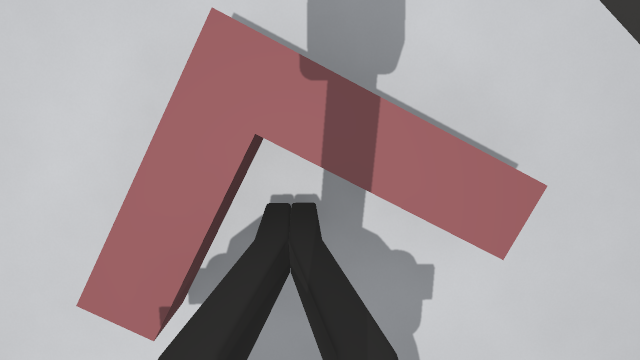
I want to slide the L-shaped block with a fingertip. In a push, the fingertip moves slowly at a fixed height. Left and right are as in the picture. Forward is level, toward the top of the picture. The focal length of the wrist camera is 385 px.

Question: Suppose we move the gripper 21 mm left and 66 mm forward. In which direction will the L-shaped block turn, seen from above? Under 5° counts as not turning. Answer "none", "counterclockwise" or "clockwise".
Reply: clockwise

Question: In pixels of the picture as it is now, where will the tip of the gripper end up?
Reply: (233, 52)

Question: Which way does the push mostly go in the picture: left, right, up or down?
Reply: up

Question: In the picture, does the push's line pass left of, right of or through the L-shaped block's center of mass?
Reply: Left of it
